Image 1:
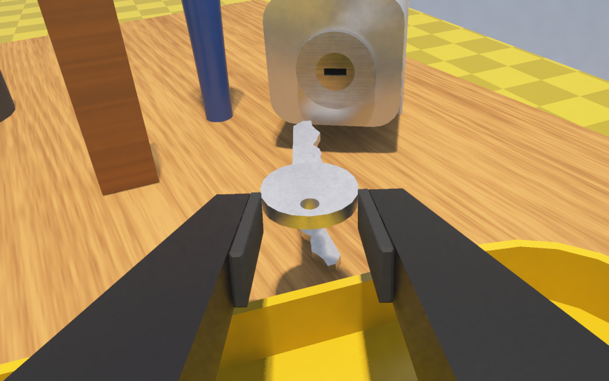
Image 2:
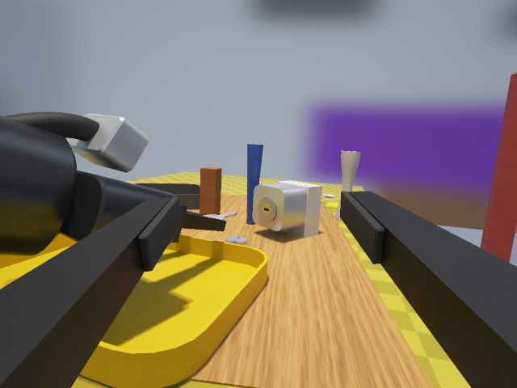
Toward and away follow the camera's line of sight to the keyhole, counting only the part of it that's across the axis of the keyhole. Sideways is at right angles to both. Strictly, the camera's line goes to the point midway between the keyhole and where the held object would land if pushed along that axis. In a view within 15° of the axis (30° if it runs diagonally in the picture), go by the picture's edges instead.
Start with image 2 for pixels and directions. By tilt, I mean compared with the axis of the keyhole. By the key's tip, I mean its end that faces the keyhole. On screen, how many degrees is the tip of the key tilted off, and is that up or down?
4°, up
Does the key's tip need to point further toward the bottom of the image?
Yes
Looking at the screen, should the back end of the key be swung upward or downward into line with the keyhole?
upward
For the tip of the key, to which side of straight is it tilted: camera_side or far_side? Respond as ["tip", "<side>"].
["tip", "far_side"]
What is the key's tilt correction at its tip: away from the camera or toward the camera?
The tip needs 11° toward the camera.
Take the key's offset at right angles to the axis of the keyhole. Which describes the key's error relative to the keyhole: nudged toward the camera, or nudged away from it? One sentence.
It's nudged away from the camera.
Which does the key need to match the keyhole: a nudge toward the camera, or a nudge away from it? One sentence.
It needs a nudge toward the camera.
